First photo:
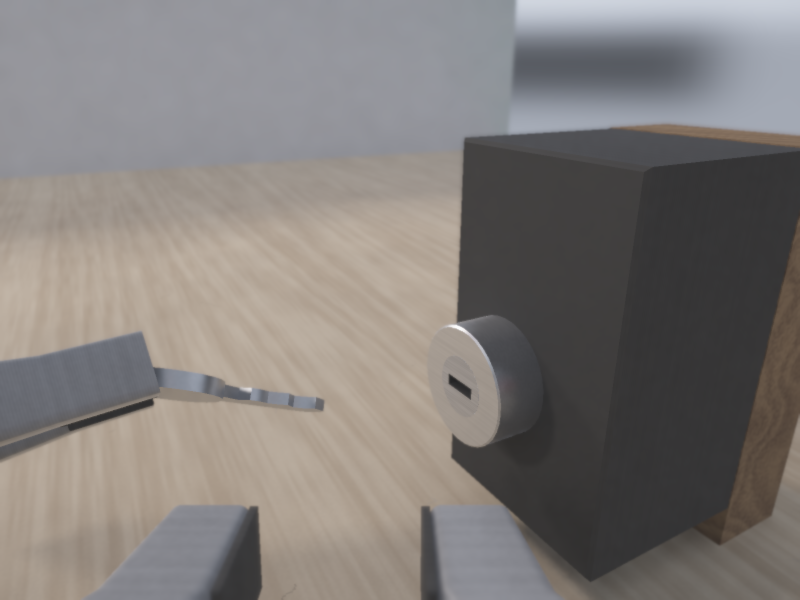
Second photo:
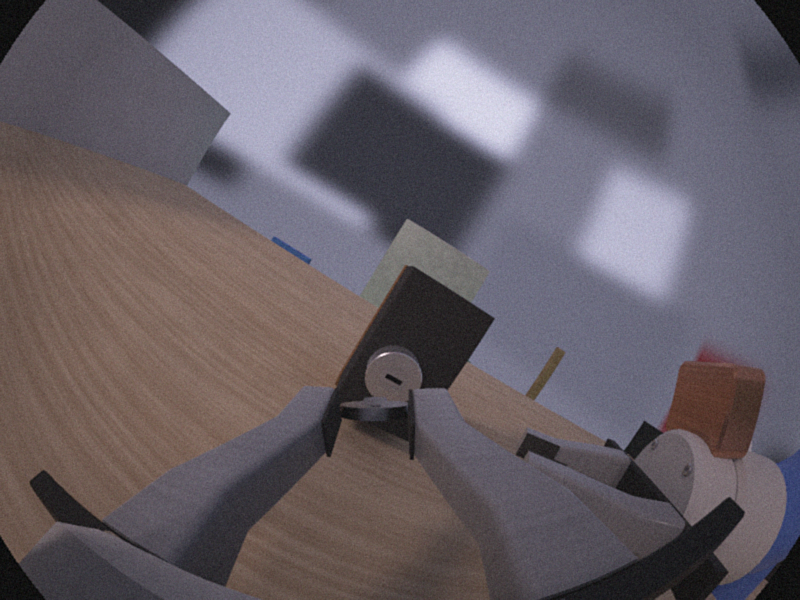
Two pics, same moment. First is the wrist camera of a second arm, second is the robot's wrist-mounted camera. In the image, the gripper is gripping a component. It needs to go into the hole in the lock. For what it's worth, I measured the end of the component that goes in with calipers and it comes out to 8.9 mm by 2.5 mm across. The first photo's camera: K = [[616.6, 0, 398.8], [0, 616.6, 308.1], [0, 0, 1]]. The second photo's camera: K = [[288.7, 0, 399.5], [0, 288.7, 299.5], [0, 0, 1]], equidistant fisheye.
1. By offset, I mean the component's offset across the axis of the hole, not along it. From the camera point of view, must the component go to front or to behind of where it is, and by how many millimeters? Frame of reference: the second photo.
To behind, 3.9 mm
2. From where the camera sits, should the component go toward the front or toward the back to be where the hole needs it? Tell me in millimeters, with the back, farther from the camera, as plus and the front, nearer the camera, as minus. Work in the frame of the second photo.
+3.9 mm
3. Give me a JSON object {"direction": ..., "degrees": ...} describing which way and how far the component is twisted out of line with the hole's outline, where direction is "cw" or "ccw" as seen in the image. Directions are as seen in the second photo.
{"direction": "ccw", "degrees": 32}
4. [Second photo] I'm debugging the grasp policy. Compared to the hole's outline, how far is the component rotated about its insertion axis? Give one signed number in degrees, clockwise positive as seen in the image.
-32°
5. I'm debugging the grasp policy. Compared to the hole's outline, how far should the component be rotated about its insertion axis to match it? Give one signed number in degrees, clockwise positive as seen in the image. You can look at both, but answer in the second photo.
32°
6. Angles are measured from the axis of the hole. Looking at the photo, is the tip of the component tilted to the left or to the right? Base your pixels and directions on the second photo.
To the left.
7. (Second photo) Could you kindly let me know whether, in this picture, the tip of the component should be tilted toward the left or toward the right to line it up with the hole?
The tip should be tilted toward the right.
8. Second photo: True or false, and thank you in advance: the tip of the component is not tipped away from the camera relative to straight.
False
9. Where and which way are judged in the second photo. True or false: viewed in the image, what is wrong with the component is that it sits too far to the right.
False
